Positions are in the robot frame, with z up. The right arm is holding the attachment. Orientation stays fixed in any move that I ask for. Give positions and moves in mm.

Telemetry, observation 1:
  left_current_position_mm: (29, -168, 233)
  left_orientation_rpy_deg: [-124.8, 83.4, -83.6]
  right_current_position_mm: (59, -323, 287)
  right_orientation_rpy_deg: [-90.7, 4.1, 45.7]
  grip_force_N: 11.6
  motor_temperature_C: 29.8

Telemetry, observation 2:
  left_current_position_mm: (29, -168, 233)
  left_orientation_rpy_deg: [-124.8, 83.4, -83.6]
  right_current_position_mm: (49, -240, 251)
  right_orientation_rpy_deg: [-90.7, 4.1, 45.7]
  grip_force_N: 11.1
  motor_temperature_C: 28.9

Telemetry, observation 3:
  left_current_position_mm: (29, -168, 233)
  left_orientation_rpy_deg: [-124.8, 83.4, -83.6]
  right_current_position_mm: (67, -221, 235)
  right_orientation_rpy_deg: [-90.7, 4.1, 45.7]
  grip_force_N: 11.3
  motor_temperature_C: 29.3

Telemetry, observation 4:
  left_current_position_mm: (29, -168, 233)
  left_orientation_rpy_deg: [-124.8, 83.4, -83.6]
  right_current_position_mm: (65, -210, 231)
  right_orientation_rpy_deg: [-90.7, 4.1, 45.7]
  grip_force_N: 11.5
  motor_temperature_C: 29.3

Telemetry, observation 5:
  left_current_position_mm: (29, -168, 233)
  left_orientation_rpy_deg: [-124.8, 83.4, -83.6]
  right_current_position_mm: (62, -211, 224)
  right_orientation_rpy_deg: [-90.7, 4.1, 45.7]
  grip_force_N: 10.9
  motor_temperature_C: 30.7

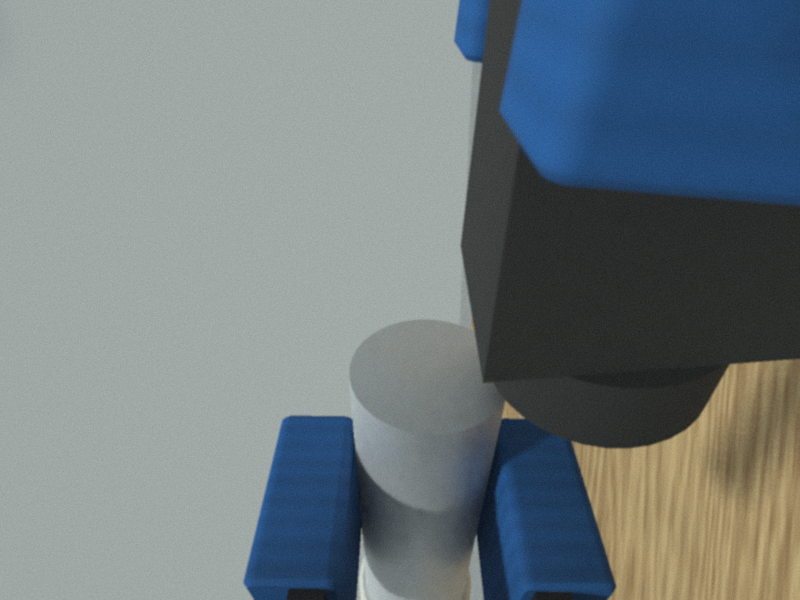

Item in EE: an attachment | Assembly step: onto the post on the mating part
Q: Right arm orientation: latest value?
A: [-90.7, 4.1, 45.7]
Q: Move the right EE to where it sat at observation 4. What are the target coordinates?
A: (65, -210, 231)
